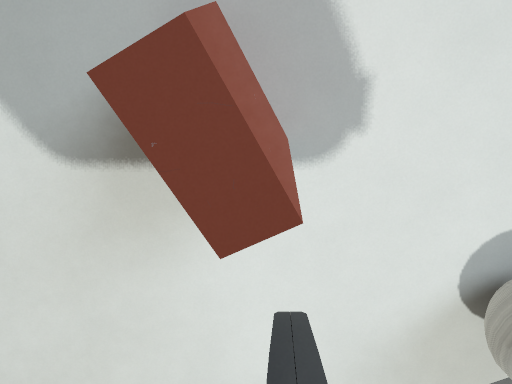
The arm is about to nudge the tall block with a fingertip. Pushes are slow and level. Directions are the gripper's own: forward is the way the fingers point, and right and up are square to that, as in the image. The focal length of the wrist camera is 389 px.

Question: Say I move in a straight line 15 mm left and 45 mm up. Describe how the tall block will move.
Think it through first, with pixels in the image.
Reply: The push goes from [289, 318] to [242, 207].
In the image, it goes mostly up.
The center of mass is at [217, 115]. Projected to the push's height, it's at [212, 133].
The push's line passes through the center of mass.
Pushing up, through the center of mass, slides it with almost no turn.
Answer: It slides along with almost no turn.

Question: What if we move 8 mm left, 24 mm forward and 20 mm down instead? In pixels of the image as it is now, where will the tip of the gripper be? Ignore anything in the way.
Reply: [264, 309]
